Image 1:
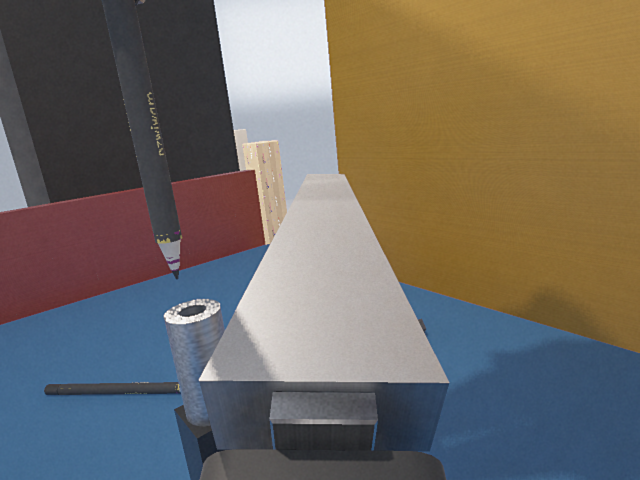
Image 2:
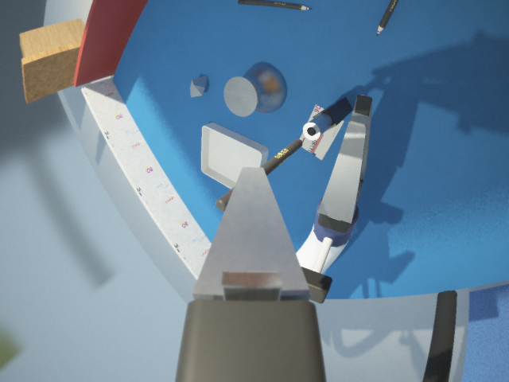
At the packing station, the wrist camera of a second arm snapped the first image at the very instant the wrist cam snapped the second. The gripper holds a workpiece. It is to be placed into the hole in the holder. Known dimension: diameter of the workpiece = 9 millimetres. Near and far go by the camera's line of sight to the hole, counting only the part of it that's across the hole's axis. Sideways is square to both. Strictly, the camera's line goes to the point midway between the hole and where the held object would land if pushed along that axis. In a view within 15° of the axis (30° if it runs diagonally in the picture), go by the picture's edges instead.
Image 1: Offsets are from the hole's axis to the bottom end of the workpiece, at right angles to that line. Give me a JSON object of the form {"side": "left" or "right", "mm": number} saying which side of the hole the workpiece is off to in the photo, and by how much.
{"side": "left", "mm": 3.0}
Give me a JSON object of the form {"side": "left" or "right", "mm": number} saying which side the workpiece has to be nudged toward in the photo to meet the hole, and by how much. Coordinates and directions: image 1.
{"side": "right", "mm": 3.0}
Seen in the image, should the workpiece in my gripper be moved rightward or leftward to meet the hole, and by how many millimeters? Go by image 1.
Rightward, 3.0 mm
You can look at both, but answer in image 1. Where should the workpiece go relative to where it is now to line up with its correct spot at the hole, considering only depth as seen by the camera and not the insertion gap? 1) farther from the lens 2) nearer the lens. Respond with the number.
1
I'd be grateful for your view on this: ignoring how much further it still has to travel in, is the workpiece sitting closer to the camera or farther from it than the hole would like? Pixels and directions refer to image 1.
closer
